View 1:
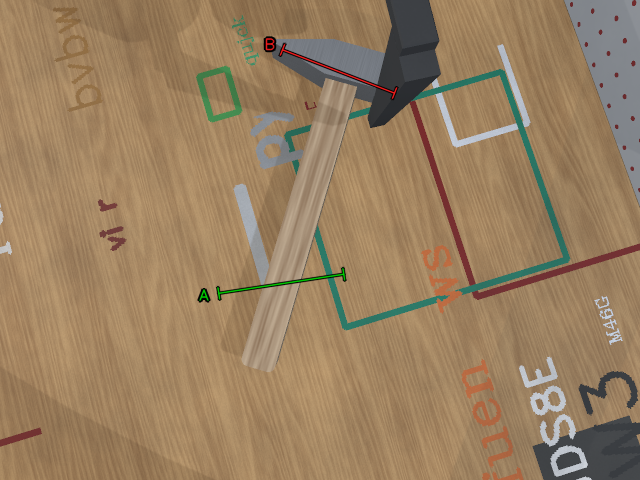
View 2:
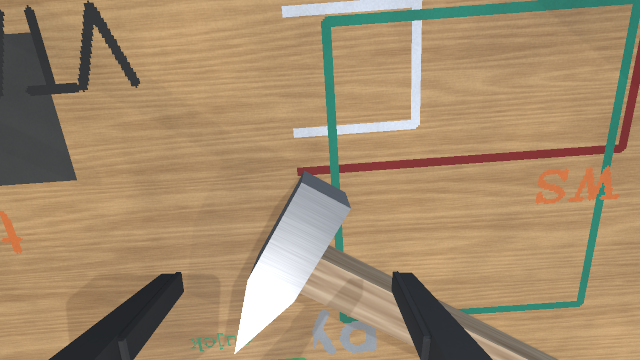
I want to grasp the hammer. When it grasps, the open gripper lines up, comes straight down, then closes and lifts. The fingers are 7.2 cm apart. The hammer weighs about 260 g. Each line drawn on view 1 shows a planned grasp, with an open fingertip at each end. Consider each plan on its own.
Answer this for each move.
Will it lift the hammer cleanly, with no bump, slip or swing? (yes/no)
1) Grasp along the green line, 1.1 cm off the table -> no
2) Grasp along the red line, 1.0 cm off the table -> no
